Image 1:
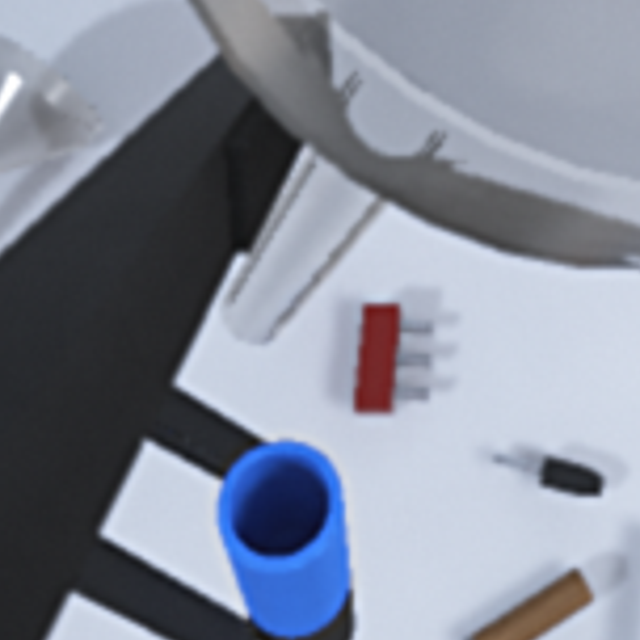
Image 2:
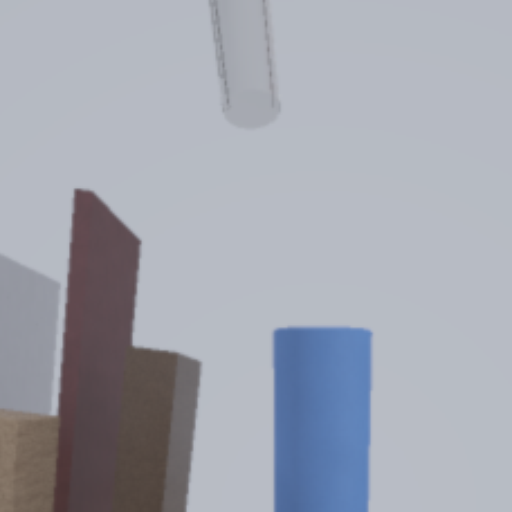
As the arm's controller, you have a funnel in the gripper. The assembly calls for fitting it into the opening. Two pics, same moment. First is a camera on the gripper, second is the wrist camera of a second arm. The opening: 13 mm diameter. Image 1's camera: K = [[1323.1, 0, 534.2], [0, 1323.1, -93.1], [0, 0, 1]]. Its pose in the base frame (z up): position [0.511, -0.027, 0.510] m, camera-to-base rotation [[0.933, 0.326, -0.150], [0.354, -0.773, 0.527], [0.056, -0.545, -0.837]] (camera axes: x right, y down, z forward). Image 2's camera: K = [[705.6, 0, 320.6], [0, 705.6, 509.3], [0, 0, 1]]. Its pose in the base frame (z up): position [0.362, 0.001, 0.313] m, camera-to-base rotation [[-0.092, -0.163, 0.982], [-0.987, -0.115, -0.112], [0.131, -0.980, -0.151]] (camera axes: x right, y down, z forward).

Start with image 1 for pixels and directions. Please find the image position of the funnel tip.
[255, 309]

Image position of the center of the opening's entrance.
[280, 503]

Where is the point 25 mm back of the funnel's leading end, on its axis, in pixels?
[316, 223]

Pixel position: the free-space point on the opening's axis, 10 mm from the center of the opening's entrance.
[274, 479]

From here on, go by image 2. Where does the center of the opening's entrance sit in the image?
[322, 329]

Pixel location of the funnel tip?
[251, 109]

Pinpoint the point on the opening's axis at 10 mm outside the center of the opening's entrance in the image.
[323, 265]

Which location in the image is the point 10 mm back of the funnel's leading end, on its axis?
[244, 47]

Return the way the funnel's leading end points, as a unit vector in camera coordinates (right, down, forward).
[0.11, 0.99, -0.12]

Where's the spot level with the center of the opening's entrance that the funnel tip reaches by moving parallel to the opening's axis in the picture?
[253, 325]

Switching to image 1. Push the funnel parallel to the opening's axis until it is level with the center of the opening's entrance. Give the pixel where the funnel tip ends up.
[273, 402]

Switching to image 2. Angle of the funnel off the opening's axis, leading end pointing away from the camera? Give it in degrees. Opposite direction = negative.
-18.1

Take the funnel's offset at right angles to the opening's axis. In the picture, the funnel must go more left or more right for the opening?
More right

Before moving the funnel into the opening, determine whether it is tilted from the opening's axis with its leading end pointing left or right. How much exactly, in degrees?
6.1 degrees right

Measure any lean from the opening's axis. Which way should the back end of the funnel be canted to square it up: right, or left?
It should be canted right.

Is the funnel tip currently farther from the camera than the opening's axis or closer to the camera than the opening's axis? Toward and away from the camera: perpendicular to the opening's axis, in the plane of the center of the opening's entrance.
Closer

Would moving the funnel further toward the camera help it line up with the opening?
No
